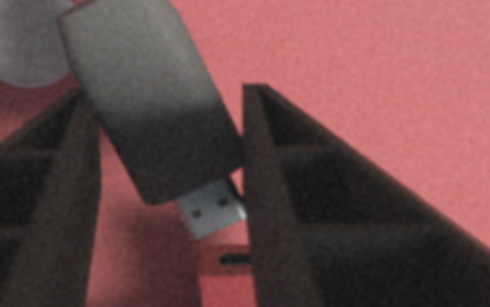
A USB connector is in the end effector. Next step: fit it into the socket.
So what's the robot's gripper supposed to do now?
Tilt the USB connector's tail end 20 deg right and 3 deg closer to the camera, pivoting on its tip. Roll it 6 deg clockwise, as seen from its tail end. Move the USB connector 3.7 mm right and 1.3 mm farther from the camera. Then slide it straight in.
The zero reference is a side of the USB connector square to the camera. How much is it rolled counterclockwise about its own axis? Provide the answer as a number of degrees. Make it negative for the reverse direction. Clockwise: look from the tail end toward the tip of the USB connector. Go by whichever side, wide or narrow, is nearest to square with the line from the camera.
-10
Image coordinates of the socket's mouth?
(252, 259)
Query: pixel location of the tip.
(221, 225)
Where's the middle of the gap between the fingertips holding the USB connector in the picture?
(170, 136)
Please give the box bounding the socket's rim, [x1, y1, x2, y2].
[219, 252, 286, 265]
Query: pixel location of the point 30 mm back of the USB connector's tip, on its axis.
(113, 20)
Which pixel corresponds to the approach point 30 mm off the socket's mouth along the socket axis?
(233, 41)
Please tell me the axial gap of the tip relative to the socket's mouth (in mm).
6.0 mm
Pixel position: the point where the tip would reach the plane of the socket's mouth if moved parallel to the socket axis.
(225, 266)
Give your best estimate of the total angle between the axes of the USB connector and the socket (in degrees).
20 deg
